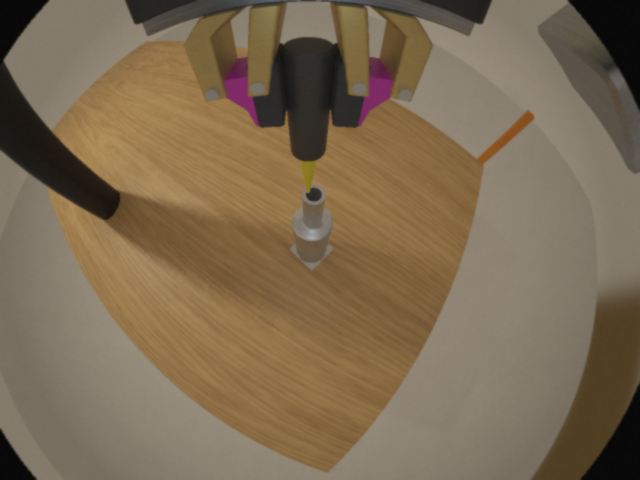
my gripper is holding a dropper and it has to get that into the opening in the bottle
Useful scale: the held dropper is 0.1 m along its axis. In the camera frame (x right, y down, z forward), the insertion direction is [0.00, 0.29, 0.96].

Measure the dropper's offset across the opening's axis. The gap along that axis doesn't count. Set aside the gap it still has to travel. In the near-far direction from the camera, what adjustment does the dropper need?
Move it farther from the camera.
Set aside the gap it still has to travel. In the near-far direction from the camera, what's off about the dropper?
It's too near the camera.
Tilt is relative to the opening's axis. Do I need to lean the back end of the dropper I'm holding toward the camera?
No.
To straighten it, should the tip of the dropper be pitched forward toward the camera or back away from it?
The tip should be pitched forward toward the camera.
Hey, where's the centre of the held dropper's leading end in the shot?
(308, 191)
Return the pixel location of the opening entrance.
(313, 194)
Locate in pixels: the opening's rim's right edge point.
(321, 194)
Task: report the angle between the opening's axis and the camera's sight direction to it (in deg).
30
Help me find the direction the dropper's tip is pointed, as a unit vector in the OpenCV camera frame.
[0.00, 0.25, 0.97]
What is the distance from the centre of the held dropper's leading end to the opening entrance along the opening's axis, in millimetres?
11.2
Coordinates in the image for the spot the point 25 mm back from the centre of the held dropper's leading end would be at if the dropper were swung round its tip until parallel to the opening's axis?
(308, 169)
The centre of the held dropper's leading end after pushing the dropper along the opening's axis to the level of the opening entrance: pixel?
(308, 199)
